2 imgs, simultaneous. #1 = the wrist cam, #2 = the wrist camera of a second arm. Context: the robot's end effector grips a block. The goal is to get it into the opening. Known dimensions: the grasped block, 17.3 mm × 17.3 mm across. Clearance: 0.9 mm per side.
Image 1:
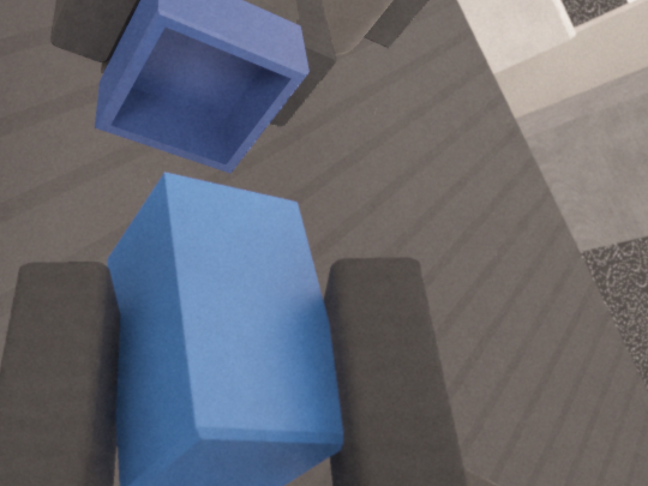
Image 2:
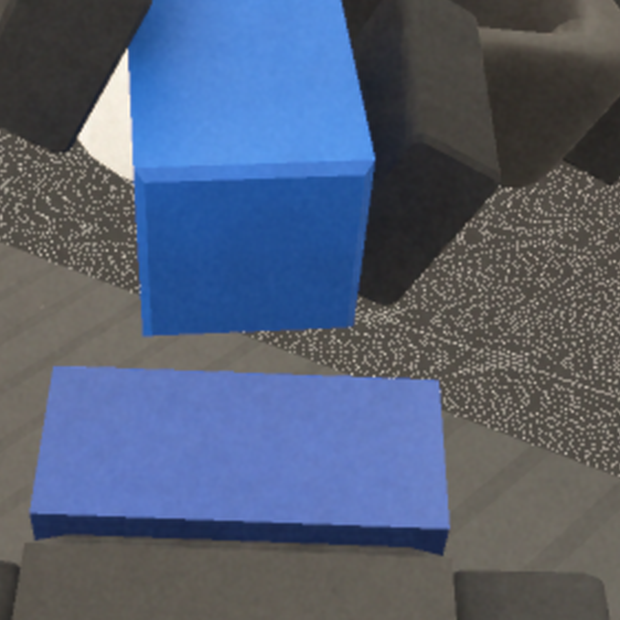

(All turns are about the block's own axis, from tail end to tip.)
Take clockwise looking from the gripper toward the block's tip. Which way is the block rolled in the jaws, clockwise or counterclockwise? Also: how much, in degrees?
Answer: clockwise, 28°

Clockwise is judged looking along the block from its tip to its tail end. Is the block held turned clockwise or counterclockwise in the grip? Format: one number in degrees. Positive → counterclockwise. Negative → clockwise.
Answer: 28

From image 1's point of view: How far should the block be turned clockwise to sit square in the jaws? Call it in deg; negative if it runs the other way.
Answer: -28

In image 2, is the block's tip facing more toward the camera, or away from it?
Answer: toward
